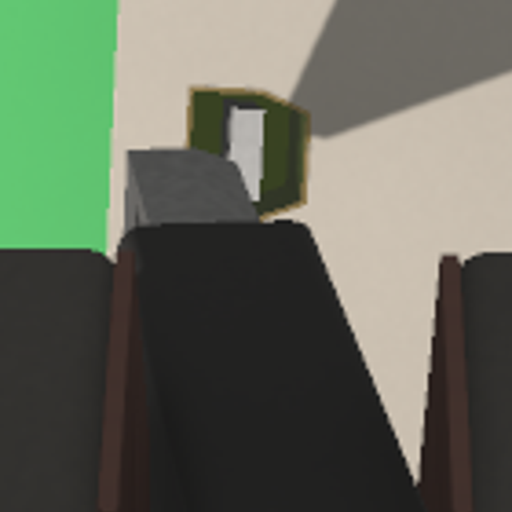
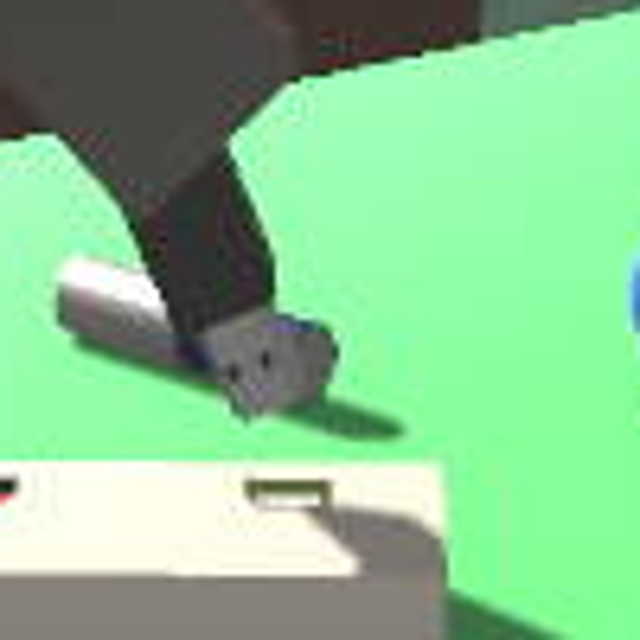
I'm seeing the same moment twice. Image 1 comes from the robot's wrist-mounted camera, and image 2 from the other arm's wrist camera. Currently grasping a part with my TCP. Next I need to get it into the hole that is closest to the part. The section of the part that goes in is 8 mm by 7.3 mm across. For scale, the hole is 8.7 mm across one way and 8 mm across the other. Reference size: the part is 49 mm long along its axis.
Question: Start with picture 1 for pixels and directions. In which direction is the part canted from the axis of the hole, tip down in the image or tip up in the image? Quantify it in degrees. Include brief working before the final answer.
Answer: Tip at (179, 200)
30 mm back along its center line: (267, 473)
If it were straight, that would be at (202, 262)
The difference has a component of 220.9 px down in the image
At about 18.68 px/mm, that's 220.9 / 18.68 = 11.8 mm
Its rear end leans asin(11.8 / 30) = 23° that way, so its tip points up in the image
Final answer: 23 degrees up
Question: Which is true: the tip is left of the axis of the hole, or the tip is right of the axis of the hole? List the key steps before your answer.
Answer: Tip at (179, 200), hole at (247, 155)
Gap along the axis ≈ 8.5 mm
Pushed straight in, it lands at (174, 187)
Its miss has a component of 73.0 px left
Scale that way ≈ 14.37 px/mm
Offset = 73.0 / 14.37 = 5.1 mm
Final answer: Left
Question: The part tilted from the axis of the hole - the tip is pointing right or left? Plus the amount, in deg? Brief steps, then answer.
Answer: Tip at (179, 200)
30 mm back along its center line: (267, 473)
If it were straight, that would be at (202, 262)
The difference has a component of 67.1 px right
At about 18.99 px/mm, that's 67.1 / 18.99 = 3.5 mm
Its rear end leans asin(3.5 / 30) = 7° that way, so its tip points left
Final answer: 7 degrees left
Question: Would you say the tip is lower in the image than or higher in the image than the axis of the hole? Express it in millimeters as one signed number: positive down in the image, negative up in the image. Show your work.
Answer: Tip at (179, 200), hole at (247, 155)
Gap along the axis ≈ 8.5 mm
Pushed straight in, it lands at (174, 187)
Its miss has a component of 30.5 px down in the image
Scale that way ≈ 14.27 px/mm
Offset = 30.5 / 14.27 = 2.1 mm
Final answer: 2.1
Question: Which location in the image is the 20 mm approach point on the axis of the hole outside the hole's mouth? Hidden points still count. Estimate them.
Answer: (271, 184)
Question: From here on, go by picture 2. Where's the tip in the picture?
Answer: (269, 398)
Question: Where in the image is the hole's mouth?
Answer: (288, 493)
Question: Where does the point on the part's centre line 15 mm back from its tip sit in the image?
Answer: (215, 273)
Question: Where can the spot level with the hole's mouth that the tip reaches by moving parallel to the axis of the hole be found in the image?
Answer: (266, 476)
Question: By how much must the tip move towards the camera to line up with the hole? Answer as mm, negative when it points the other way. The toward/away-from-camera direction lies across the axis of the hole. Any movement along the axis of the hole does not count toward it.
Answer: 5.0
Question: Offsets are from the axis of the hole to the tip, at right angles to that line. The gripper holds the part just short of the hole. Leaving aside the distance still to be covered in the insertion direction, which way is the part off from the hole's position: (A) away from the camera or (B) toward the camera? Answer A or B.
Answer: A
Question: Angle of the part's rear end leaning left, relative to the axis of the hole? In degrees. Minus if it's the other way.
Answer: 23
